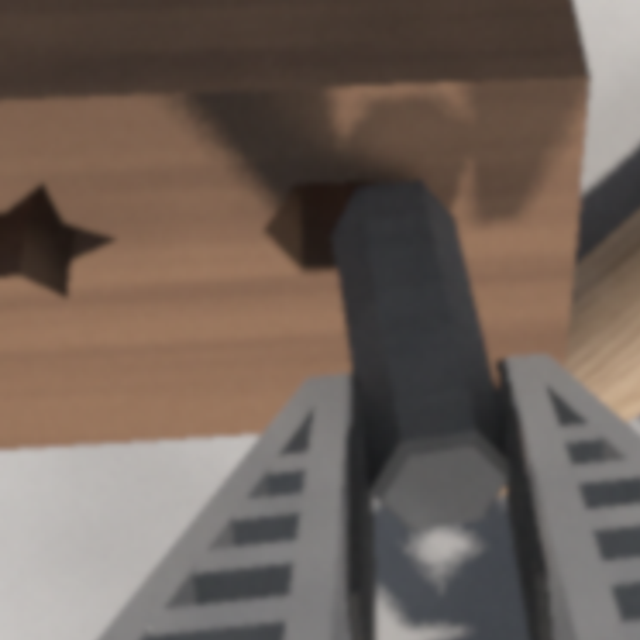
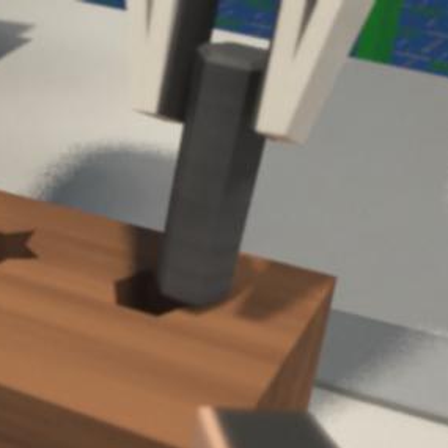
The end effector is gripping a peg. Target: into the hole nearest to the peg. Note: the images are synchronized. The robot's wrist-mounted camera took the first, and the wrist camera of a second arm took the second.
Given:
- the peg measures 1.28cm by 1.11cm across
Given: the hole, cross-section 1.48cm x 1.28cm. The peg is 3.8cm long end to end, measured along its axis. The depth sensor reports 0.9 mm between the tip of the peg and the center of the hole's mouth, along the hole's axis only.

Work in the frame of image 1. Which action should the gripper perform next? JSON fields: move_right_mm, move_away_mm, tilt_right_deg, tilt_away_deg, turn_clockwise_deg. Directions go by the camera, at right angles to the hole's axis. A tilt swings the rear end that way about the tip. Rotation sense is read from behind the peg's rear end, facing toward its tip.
{"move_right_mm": -5.9, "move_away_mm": 1.5, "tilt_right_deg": -4, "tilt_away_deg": 7, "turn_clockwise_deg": 4}
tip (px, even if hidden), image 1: (392, 220)
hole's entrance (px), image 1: (335, 228)
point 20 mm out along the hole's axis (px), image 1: (341, 377)
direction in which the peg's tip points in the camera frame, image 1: [-0.18, -0.57, 0.80]
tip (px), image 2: (190, 291)
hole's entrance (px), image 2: (153, 291)
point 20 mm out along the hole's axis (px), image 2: (160, 178)
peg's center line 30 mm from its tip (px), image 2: (229, 106)
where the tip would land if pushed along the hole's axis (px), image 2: (190, 295)
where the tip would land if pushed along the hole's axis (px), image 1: (392, 214)
